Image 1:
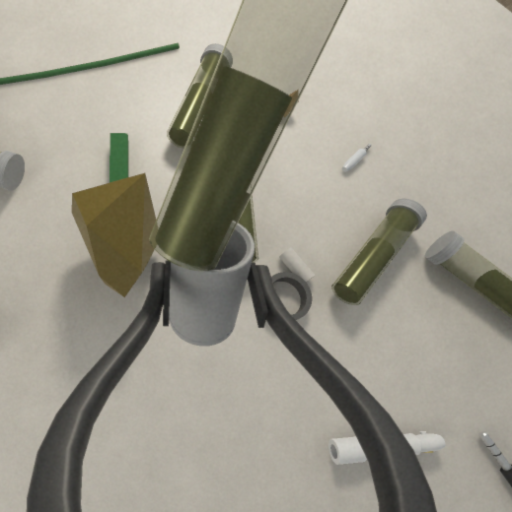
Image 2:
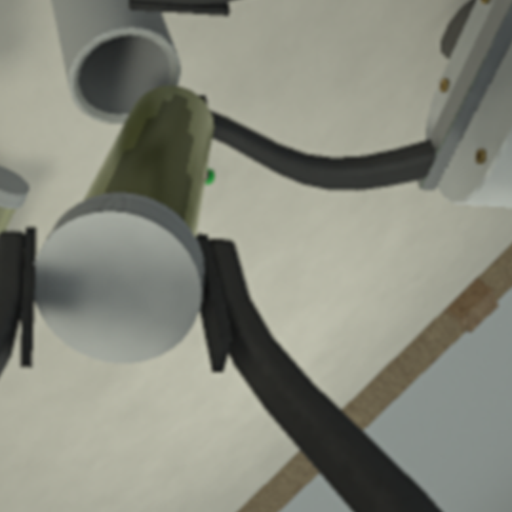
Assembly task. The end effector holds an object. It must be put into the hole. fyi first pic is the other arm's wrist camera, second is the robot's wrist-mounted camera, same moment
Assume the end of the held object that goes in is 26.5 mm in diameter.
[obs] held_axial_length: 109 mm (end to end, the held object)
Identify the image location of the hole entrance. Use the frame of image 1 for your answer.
(212, 241)
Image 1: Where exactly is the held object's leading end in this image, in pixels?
(182, 252)
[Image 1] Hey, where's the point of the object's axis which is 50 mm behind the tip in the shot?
(242, 116)
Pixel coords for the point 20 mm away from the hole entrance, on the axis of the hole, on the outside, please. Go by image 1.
(218, 202)
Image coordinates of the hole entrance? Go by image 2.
(125, 79)
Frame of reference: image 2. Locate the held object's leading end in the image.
(170, 126)
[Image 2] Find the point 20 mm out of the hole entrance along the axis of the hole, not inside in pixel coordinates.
(136, 119)
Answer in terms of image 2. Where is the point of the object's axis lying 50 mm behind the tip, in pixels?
(151, 182)
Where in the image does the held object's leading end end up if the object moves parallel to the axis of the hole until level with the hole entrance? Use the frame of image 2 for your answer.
(165, 112)
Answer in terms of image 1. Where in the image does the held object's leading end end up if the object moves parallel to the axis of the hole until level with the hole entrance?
(181, 266)
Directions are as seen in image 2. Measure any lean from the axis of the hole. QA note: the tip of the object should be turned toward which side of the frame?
Left
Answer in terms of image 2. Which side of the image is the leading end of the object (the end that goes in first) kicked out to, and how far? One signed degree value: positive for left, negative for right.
-11°
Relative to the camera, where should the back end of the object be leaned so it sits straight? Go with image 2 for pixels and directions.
Away from the camera
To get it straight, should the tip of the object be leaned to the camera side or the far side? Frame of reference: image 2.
Lean it 26° to the camera side.
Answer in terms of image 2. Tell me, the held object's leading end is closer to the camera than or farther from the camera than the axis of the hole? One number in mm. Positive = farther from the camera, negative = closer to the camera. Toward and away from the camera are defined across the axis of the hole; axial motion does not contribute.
17.0
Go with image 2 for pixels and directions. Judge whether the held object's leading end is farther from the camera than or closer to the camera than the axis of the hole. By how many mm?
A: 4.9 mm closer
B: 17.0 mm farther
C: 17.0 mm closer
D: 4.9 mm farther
B
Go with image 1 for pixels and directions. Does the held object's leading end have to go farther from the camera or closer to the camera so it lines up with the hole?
Farther
